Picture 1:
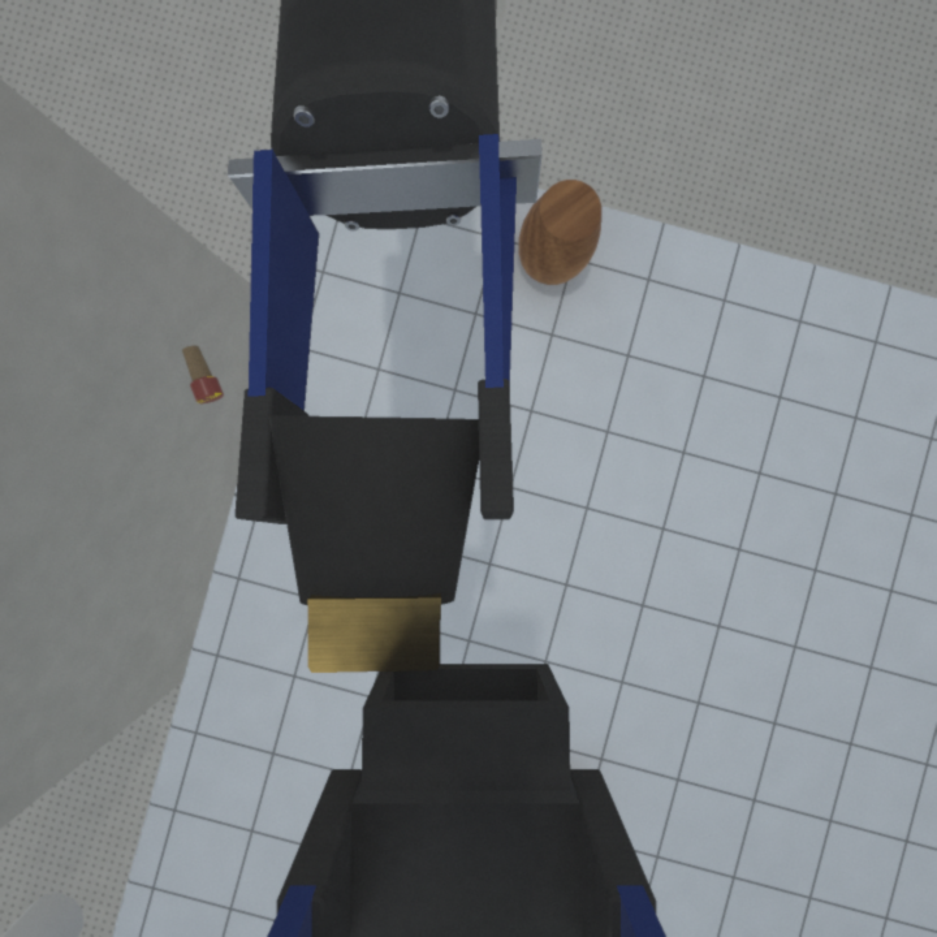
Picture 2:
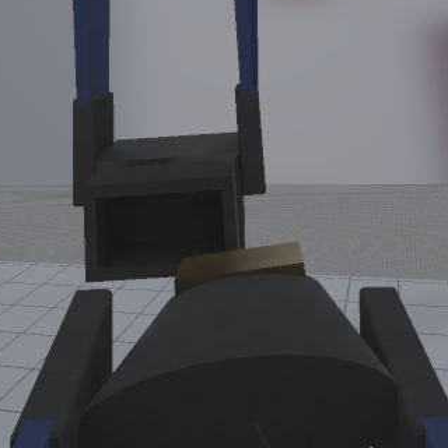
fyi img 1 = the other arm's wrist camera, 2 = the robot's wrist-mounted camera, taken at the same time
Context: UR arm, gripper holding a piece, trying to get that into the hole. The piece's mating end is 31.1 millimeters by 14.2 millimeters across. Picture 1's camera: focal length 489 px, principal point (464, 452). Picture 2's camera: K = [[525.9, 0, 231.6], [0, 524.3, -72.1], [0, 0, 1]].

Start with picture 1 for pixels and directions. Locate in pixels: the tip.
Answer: (377, 658)
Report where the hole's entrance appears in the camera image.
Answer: (465, 683)
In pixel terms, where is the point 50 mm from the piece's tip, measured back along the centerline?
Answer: (379, 460)
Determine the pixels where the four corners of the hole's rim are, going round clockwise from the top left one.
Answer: (394, 668), (537, 668), (549, 700), (382, 700)
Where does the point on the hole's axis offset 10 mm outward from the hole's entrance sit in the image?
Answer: (465, 637)
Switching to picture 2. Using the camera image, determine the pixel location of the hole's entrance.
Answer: (160, 228)
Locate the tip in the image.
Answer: (244, 277)
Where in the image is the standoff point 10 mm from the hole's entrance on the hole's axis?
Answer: (153, 245)
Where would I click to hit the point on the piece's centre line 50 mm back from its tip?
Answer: (237, 383)
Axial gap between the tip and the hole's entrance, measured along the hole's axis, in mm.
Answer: 1.1 mm
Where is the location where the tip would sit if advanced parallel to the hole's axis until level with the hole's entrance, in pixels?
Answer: (244, 275)
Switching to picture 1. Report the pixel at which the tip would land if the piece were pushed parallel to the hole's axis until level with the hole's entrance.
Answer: (377, 662)
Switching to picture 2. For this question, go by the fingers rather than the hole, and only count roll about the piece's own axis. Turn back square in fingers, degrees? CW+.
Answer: +8°
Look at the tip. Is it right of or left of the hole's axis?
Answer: right
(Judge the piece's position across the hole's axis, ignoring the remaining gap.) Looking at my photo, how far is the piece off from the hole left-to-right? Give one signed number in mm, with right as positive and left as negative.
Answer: +24.7 mm
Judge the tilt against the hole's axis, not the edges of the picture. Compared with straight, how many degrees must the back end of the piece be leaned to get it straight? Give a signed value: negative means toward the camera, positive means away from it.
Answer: +7°
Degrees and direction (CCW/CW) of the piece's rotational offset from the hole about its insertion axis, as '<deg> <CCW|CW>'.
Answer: 4 CCW
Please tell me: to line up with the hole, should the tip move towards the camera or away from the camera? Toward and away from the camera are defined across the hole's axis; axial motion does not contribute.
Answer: towards
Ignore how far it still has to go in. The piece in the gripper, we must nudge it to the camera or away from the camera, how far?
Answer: To the camera, 7.3 mm.
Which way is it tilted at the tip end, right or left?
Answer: right
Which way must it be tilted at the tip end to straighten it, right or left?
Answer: left
